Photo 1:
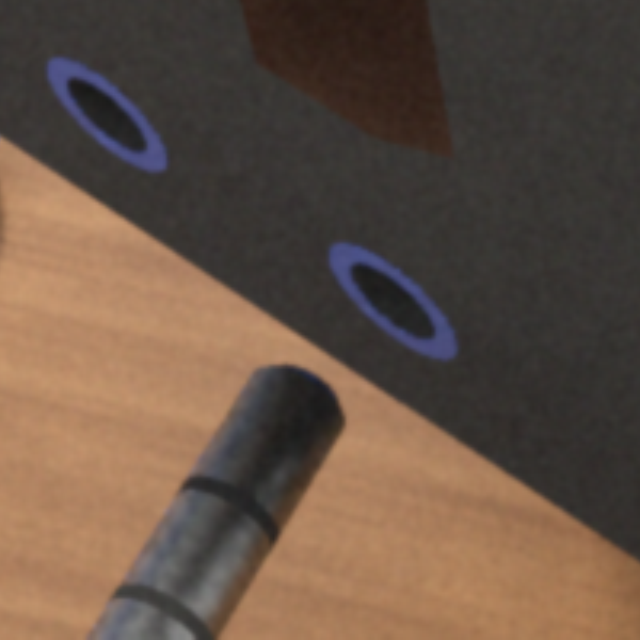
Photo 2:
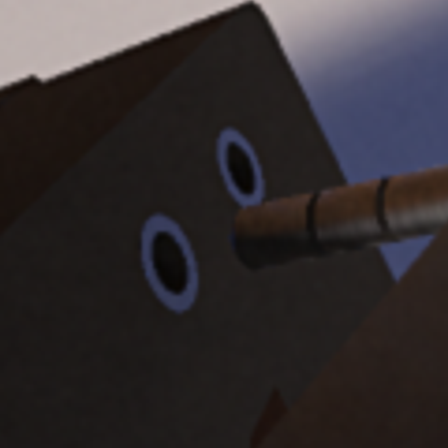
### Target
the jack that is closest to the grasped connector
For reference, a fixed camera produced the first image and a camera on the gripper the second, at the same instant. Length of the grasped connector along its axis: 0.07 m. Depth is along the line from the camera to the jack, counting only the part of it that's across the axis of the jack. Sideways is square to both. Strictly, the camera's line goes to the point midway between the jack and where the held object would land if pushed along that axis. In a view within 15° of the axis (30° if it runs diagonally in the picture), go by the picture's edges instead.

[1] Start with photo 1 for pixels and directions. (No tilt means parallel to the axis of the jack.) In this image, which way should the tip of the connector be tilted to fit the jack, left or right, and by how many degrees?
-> Right, 9 degrees
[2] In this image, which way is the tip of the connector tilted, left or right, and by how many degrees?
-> Left, 9 degrees
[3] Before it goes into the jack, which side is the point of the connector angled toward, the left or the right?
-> It's angled toward the left.
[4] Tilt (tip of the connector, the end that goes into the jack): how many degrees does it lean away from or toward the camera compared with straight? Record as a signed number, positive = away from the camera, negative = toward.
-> 9°
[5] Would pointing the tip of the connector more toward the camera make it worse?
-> No
